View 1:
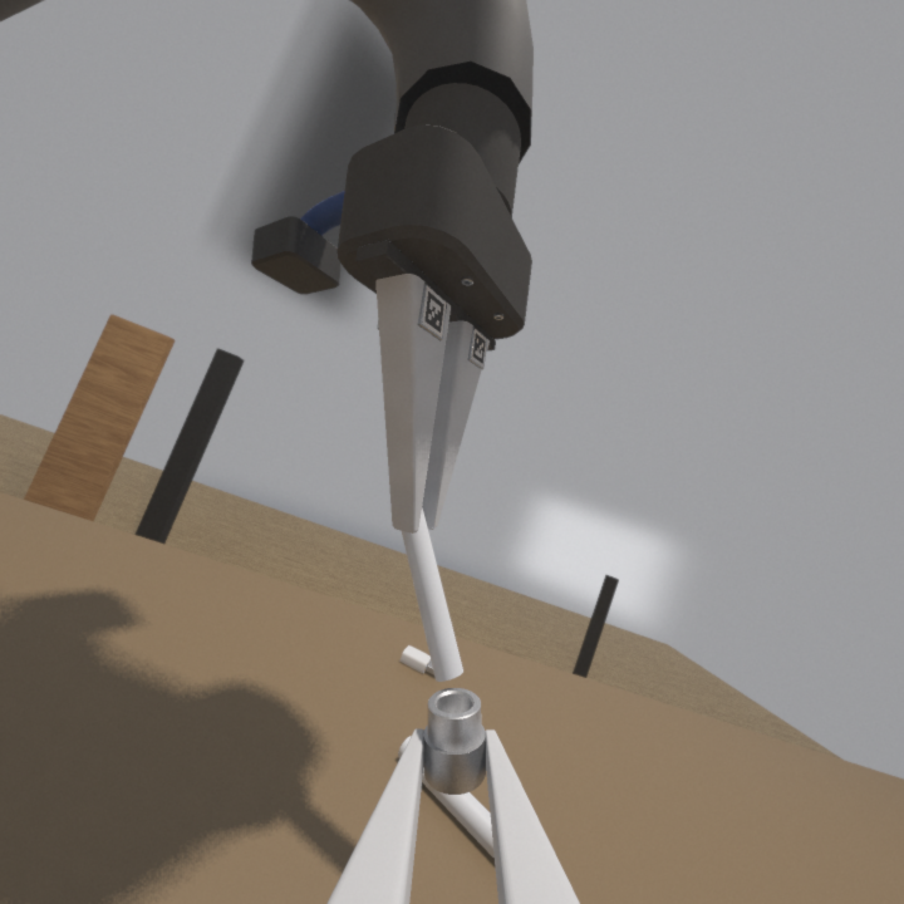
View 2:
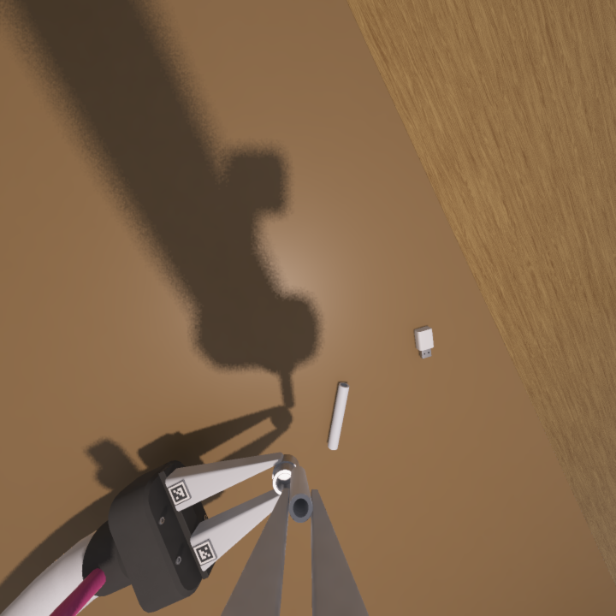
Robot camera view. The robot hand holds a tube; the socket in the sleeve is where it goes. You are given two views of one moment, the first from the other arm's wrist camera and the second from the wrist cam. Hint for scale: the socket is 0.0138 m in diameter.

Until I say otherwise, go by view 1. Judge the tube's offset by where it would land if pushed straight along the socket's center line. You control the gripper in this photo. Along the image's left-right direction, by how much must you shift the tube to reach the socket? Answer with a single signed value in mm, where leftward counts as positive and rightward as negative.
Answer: -1.9 mm
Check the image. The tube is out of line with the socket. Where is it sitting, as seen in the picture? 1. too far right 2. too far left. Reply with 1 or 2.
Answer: 2
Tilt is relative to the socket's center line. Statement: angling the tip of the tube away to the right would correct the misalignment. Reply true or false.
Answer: false
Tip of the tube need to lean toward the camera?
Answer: No
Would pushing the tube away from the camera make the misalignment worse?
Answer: Yes
